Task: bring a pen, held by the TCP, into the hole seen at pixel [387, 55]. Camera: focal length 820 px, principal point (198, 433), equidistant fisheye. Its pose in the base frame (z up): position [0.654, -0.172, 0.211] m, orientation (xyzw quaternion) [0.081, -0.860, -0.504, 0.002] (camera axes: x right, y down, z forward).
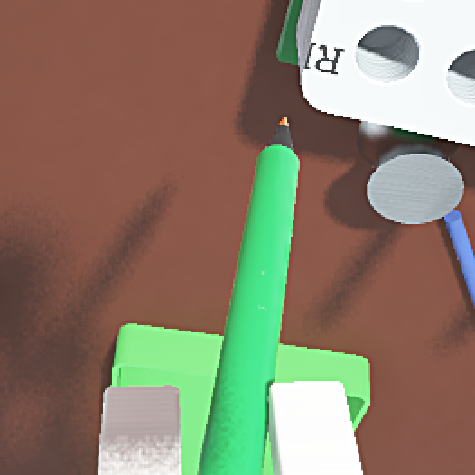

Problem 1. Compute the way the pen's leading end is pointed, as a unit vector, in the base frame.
[-0.10, 0.18, -0.98]
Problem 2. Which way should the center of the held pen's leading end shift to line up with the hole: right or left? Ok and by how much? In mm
Right, 26 mm
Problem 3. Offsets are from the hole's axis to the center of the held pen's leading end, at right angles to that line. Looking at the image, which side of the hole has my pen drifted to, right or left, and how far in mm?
Left, 26 mm
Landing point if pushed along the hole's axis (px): (280, 51)
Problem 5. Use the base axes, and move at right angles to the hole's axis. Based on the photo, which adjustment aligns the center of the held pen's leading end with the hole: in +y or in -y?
-y
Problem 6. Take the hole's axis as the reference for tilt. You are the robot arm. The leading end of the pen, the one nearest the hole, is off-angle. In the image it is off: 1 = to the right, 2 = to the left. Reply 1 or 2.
1
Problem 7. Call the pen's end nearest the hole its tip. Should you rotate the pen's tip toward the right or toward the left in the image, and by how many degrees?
Toward the left, 5°
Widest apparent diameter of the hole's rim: 64 px
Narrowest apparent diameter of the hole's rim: 57 px
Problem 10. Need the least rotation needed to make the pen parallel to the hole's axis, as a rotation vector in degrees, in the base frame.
[-2, -6, -1]
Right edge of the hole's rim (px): (419, 51)
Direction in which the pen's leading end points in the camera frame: [0.15, -0.75, 0.64]
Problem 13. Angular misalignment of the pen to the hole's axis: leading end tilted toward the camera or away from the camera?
Away
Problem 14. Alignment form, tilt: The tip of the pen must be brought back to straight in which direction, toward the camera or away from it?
The tip must be brought back 4° toward the camera.
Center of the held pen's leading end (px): (284, 118)
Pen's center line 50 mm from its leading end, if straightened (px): (291, 269)
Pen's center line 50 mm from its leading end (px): (263, 257)
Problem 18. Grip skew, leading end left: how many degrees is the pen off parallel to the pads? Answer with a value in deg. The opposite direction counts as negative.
-10
